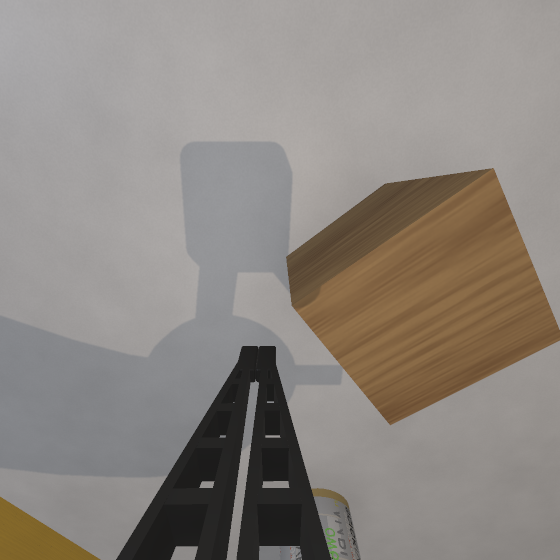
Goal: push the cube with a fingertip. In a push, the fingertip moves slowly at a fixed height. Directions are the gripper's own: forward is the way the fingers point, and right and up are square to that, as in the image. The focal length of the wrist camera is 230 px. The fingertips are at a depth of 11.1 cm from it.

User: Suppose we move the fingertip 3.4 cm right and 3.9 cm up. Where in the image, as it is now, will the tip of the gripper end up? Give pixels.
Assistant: (336, 274)

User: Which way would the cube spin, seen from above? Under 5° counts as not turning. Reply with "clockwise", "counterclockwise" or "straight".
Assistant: clockwise

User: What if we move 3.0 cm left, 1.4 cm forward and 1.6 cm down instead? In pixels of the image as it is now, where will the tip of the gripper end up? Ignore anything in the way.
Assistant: (208, 361)

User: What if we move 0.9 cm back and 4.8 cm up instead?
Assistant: (252, 259)
